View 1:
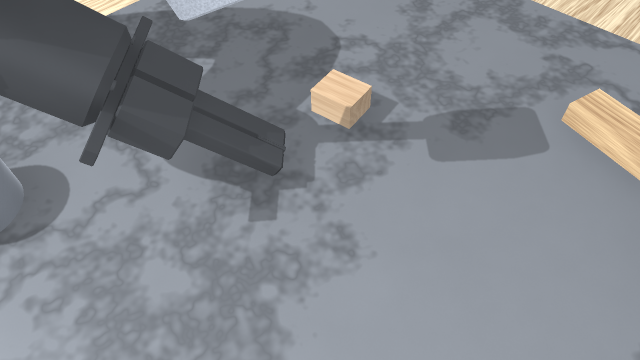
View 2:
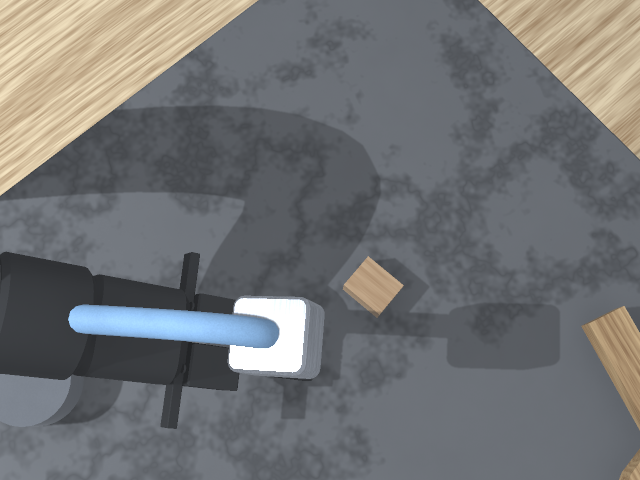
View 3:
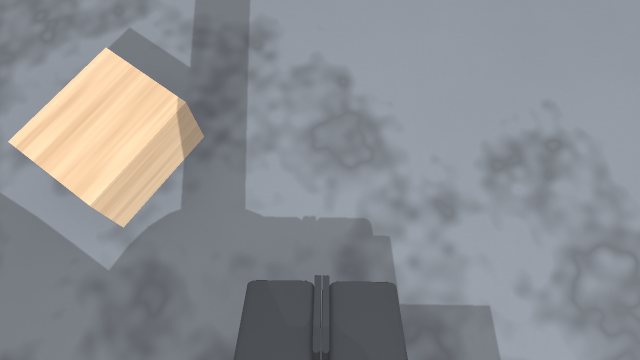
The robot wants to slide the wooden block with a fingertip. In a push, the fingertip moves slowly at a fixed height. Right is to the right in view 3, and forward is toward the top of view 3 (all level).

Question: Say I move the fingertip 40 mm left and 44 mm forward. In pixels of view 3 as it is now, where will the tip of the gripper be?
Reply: (149, 100)

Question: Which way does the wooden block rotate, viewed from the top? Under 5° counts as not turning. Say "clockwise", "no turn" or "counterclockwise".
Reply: counterclockwise
